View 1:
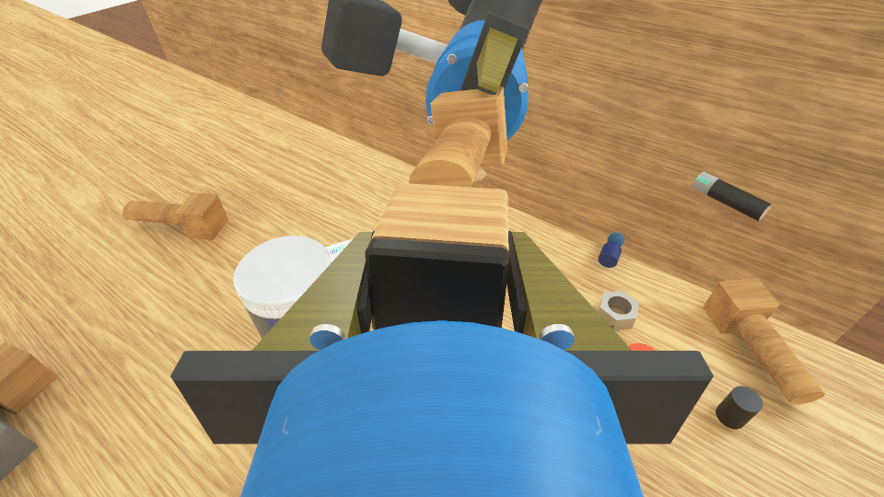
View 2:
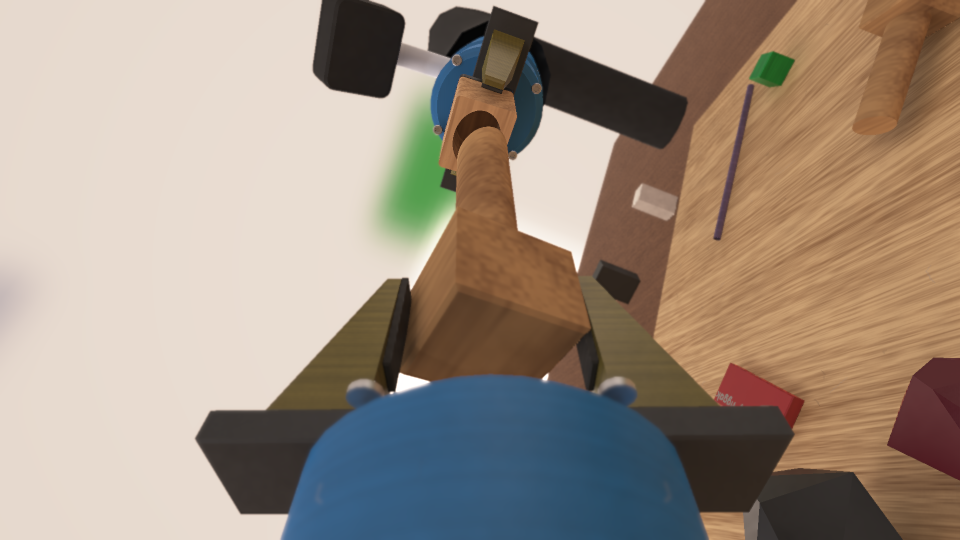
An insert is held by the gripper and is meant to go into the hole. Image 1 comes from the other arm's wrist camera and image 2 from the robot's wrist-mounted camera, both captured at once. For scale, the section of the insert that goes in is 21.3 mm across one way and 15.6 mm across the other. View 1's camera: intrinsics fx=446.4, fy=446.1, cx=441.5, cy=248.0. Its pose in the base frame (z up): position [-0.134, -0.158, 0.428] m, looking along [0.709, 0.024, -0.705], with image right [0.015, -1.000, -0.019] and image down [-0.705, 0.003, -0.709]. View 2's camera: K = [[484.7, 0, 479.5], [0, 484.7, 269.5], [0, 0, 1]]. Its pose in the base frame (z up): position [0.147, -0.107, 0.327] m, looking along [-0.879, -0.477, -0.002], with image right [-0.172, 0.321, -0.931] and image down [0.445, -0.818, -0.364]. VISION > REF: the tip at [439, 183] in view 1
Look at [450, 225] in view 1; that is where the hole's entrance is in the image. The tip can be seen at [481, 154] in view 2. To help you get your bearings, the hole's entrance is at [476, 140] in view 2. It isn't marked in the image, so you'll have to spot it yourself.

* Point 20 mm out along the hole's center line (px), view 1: [456, 194]
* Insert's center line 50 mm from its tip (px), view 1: [463, 140]
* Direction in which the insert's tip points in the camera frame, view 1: [-0.20, 0.49, -0.85]
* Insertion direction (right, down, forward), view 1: [-0.11, 0.54, -0.83]
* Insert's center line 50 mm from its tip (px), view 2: [486, 248]
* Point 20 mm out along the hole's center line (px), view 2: [475, 161]
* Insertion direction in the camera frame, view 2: [0.01, -0.59, 0.81]
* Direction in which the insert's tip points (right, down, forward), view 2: [-0.02, -0.66, 0.75]
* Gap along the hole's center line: 28.1 mm
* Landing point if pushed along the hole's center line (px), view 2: [482, 126]
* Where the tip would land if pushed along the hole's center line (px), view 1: [427, 225]
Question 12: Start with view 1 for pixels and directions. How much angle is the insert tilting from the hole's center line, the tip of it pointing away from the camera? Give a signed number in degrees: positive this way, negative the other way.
-2
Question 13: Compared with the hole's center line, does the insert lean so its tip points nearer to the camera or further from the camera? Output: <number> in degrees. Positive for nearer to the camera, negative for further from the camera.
2
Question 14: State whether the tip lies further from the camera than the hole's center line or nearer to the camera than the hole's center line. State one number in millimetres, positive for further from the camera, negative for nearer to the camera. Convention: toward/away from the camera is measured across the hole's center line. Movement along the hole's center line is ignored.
1.6
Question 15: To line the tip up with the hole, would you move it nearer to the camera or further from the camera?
Nearer
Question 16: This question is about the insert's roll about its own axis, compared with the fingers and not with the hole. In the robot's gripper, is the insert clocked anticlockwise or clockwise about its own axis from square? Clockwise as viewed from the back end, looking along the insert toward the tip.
Clockwise
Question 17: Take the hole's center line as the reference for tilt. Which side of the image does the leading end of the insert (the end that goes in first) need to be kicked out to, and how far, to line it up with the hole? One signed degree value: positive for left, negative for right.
-6°
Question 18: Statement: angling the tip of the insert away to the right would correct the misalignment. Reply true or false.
true
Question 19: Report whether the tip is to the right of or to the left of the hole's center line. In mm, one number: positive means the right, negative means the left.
-6.0
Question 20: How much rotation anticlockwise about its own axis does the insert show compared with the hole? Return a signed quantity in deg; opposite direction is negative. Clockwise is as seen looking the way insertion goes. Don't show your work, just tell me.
-9
